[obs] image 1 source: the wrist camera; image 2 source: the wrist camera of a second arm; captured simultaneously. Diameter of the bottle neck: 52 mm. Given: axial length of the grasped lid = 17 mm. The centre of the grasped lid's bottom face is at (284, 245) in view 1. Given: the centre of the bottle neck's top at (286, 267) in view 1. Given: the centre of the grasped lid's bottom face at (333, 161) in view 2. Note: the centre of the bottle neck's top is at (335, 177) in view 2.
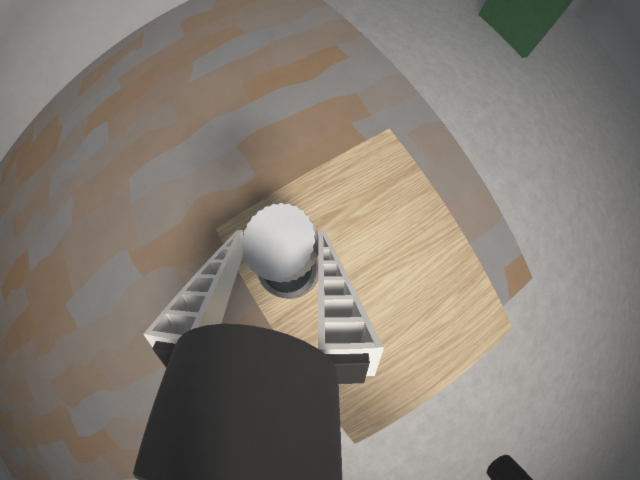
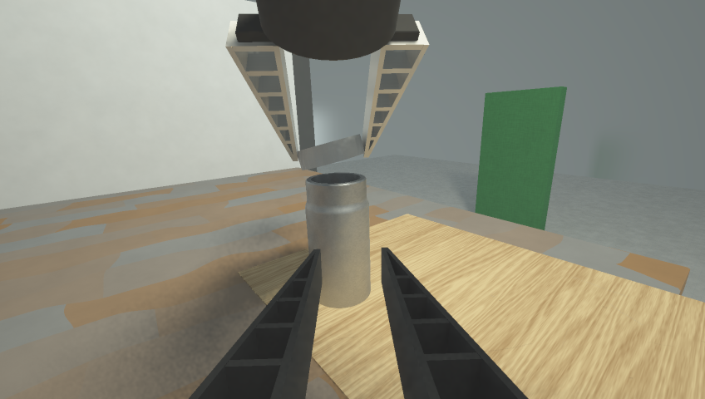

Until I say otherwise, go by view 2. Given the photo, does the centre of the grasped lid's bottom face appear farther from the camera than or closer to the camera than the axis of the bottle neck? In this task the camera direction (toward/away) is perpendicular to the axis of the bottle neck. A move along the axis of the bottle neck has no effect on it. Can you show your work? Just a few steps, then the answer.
Leading end at (333, 161), bottle neck at (335, 177)
Gap along the axis ≈ 12.2 mm
Pushed straight on, it lands at (334, 174)
Its miss has a component of 3.6 px farther from the camera
Scale that way ≈ 0.22 px/mm
Offset = 3.6 / 0.22 = 16.4 mm
So: farther
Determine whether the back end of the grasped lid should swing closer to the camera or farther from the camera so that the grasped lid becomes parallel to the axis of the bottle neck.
closer
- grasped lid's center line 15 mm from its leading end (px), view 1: (277, 240)
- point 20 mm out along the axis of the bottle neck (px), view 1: (283, 265)
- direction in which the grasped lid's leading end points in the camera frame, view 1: [0.22, 0.25, 0.94]
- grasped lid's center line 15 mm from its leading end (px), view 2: (328, 144)
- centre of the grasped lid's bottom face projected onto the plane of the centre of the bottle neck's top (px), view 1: (286, 247)
